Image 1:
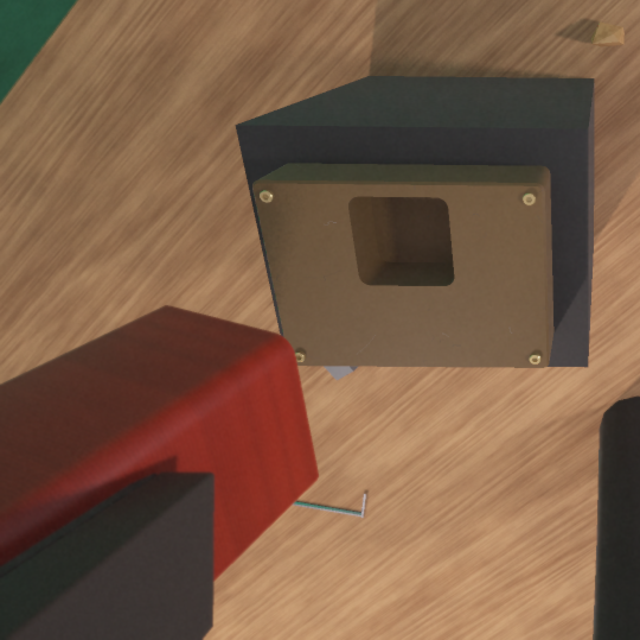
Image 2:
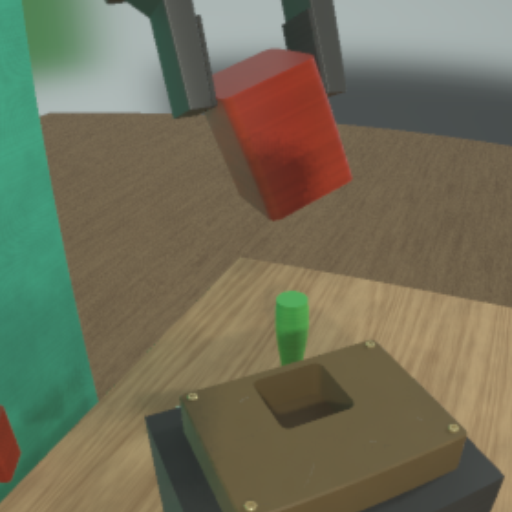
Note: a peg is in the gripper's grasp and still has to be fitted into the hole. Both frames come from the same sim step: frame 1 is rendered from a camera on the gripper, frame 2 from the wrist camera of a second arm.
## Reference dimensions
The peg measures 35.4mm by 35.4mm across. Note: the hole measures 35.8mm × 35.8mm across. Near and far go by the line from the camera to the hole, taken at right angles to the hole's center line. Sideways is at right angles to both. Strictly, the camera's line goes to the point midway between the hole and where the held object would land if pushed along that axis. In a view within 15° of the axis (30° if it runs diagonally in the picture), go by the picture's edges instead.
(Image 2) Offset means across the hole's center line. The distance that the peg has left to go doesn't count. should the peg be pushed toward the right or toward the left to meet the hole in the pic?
toward the right

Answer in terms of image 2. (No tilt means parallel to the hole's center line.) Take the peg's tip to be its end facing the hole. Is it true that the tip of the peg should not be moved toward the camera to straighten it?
No

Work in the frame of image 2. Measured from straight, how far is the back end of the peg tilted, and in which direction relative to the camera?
8°, toward the camera

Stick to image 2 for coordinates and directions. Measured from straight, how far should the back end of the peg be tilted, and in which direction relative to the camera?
8°, away from the camera

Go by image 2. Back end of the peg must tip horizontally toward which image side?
Right

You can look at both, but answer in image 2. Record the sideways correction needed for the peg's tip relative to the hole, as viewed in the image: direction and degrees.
Left, 17°

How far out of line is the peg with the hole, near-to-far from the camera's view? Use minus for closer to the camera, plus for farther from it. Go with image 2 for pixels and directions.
+10 mm
